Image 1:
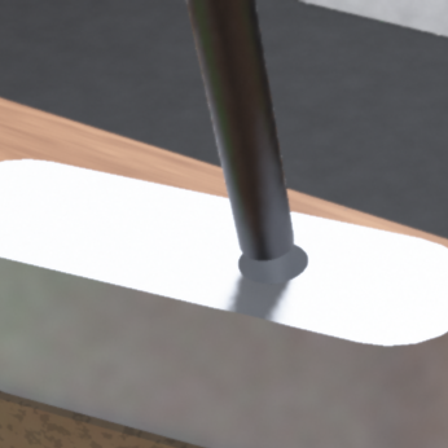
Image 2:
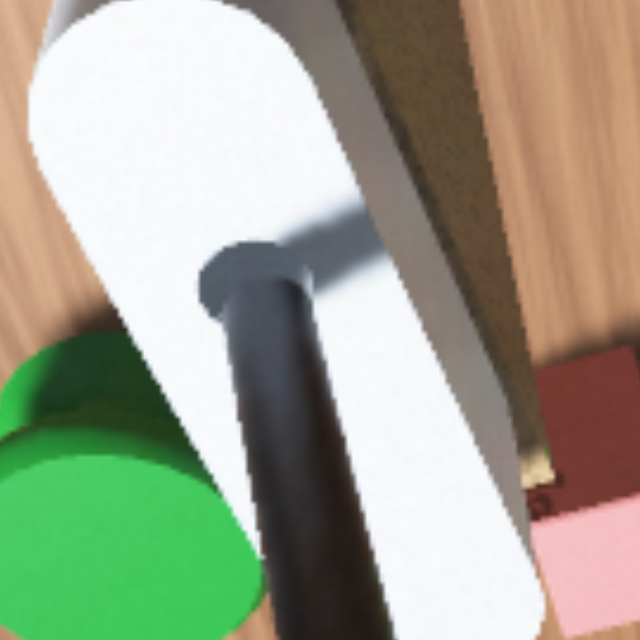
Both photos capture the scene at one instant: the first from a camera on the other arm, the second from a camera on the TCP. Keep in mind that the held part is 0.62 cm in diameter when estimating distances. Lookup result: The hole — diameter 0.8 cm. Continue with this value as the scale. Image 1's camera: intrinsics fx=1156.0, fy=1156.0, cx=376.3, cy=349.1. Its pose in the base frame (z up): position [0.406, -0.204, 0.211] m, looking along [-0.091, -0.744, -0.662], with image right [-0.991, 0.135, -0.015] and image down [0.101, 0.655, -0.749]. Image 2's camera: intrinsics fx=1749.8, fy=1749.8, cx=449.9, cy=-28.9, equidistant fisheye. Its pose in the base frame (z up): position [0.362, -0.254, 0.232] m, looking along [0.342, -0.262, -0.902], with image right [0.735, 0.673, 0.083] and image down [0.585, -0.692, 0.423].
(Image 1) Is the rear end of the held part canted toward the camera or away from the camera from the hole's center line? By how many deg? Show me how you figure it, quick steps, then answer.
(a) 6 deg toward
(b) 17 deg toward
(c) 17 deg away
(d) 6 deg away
If it were straight, the held part would be seen about 54° from end-on
It's seen about 48° from end-on
Its rear end leans 54 - 48 = 6° toward the camera, so its leading end points away from the camera
=> a

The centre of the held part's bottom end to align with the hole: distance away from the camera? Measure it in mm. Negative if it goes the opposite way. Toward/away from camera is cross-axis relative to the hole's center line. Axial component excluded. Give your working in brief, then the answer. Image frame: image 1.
Image 1: leading end at x=266, y=241, hole at x=273, y=261
Image 2: leading end at x=267, y=314, hole at x=255, y=288
Let g be the gap along the axis, d the offset away from image 1's camera, and s the offset to the right in image 1
s ≈ -0.5 mm
In image 1 it looks 2.3 mm out along the axis: 0.8 g + 0.6 d = 2.3
In image 2 it looks 0.8 mm across the axis (right is positive): -0.63 d - 0.78 s = 0.8
Solving: g = 3.4 mm, d = -0.7 mm
=> 0.7

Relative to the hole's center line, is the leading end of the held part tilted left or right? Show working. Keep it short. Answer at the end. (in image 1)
Leading end at x=266, y=241
20 mm back along its center line: x=237, y=88
If it were straight, that would be at x=250, y=76
The difference has a component of 14.0 px left
At about 10.29 px/mm, that's 14.0 / 10.29 = 1.4 mm
Its rear end leans asin(1.4 / 20) = 4° that way, so its leading end points right
=> Right

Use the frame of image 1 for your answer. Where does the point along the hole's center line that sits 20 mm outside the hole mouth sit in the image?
x=258, y=103

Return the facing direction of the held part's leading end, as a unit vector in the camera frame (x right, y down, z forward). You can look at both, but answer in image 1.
[0.07, 0.67, 0.74]

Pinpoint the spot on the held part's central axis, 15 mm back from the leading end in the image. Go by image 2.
x=296, y=453

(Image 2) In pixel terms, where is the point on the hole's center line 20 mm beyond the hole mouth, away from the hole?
x=252, y=482

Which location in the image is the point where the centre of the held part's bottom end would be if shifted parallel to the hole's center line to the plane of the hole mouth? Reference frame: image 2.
x=267, y=285

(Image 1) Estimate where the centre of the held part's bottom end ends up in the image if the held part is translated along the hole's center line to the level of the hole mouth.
x=269, y=266

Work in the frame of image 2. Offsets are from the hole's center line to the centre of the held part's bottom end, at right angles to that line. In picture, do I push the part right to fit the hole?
No

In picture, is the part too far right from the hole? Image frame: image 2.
Yes
